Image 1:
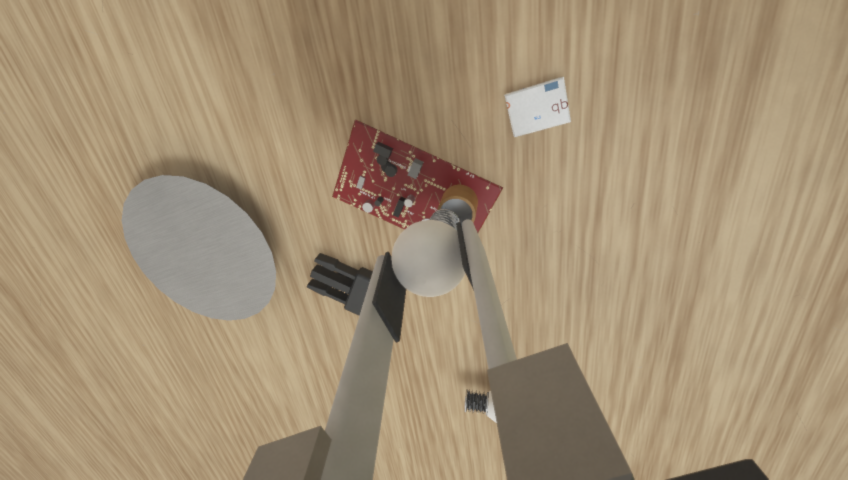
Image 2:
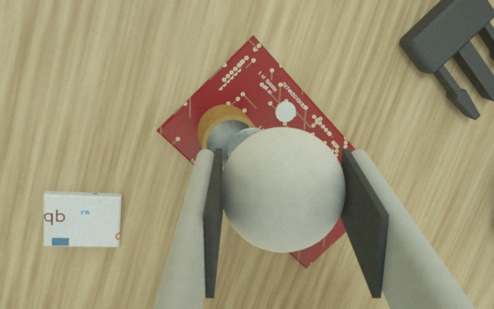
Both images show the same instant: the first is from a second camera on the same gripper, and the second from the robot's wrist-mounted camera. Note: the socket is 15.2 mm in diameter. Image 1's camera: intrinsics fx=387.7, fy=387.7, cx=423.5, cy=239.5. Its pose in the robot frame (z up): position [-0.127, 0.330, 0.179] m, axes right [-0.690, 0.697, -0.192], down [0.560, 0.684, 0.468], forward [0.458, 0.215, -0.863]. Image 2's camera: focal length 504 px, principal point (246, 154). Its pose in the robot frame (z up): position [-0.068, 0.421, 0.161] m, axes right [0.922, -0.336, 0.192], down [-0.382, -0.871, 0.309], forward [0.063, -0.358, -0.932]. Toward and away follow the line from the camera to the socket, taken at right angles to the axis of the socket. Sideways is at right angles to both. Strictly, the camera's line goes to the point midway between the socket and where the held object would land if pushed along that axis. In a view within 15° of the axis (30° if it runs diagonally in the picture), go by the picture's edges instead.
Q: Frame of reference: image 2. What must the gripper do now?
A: Tilt the grasped bulb's back end 2.3° left, pivoting on its leading end. Move the grasped bulb 4 mm left and 2 mm toward the camera. Then guide it straight in.
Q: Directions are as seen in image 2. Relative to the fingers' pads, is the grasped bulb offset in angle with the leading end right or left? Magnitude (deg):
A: left, 13.7°
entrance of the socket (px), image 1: (456, 214)
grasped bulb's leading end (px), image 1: (445, 222)
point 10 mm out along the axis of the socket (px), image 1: (453, 223)
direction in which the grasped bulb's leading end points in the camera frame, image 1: [0.23, -0.48, 0.85]
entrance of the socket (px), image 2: (231, 144)
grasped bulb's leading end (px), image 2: (250, 149)
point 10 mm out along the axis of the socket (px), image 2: (237, 154)
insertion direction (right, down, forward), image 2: [-0.19, -0.31, 0.93]
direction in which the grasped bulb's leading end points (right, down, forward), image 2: [-0.24, -0.31, 0.92]
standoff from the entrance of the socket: 6 mm
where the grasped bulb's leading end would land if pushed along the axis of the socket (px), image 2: (246, 144)
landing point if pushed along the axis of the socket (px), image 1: (447, 216)
